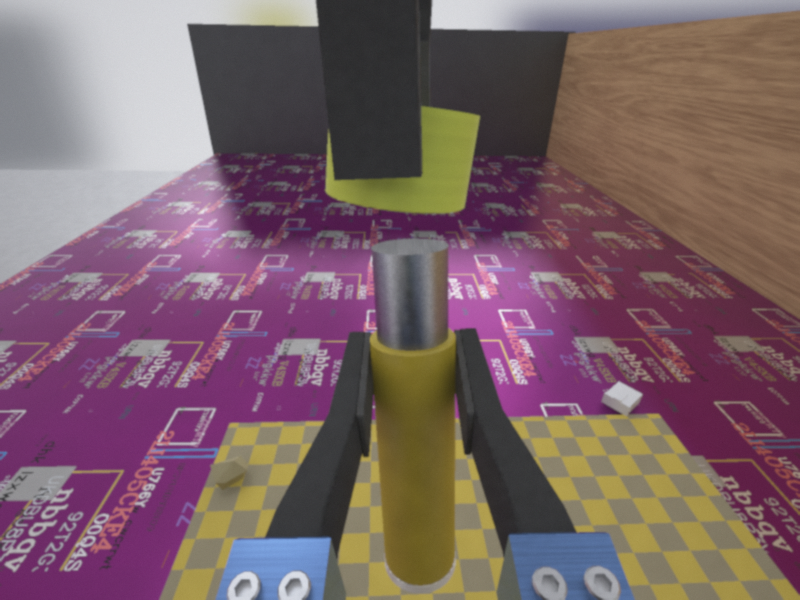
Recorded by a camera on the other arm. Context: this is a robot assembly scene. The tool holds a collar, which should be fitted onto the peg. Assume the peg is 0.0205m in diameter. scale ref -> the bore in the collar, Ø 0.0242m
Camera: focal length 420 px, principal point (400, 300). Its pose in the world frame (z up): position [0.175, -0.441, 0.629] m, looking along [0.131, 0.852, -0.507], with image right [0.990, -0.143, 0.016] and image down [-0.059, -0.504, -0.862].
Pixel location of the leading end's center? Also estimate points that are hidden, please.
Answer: (395, 198)
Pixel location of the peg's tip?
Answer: (409, 246)
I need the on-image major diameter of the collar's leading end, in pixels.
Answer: 139 px
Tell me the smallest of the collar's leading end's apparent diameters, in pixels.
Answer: 23 px
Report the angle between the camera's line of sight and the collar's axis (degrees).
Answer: 81 degrees
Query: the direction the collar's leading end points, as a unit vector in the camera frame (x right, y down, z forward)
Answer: [-0.11, 0.92, 0.38]
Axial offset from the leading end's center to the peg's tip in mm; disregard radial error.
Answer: 12.9 mm
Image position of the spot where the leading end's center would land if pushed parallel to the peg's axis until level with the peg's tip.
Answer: (397, 250)
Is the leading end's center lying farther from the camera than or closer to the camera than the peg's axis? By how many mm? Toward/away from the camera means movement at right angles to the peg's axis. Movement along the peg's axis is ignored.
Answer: Closer, 4.4 mm
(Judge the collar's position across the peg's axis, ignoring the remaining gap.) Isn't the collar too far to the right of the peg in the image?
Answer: No
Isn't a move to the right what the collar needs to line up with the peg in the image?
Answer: Yes
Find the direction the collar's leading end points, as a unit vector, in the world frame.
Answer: [-0.12, -0.12, -0.99]
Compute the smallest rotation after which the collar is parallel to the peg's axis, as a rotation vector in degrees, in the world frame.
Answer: [-5, -8, 2]
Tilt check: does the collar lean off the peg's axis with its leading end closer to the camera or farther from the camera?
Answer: Farther
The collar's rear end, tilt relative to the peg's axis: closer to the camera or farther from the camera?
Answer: Closer
